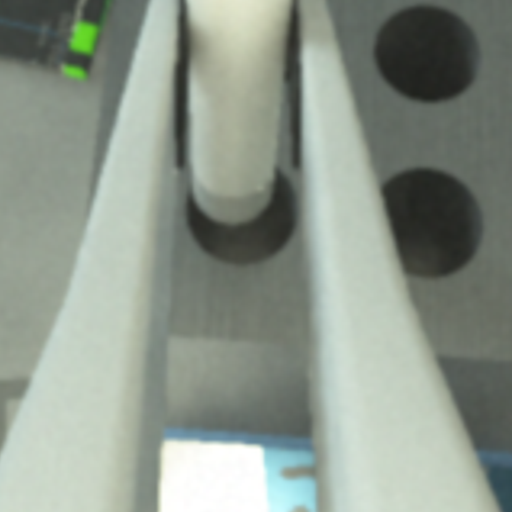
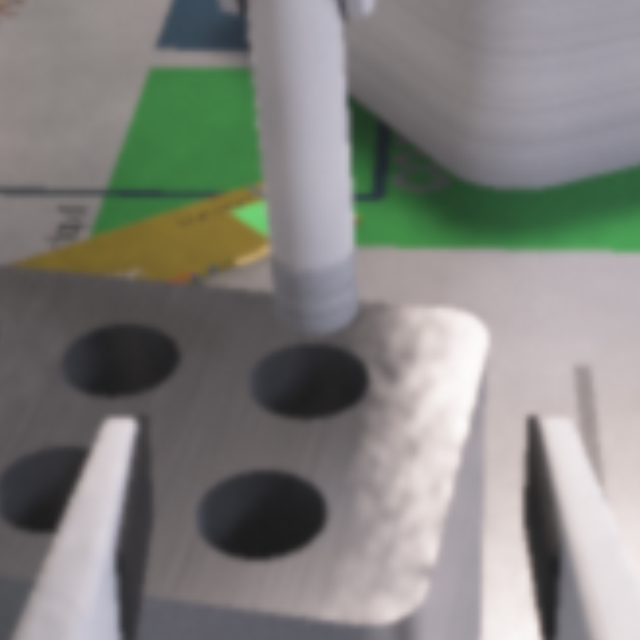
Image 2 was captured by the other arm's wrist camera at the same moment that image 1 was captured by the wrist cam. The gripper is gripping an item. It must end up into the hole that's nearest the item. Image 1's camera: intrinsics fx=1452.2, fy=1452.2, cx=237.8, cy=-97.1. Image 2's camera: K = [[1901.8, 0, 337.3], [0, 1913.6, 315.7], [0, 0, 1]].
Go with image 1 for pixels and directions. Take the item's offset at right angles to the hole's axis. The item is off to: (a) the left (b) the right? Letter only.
a
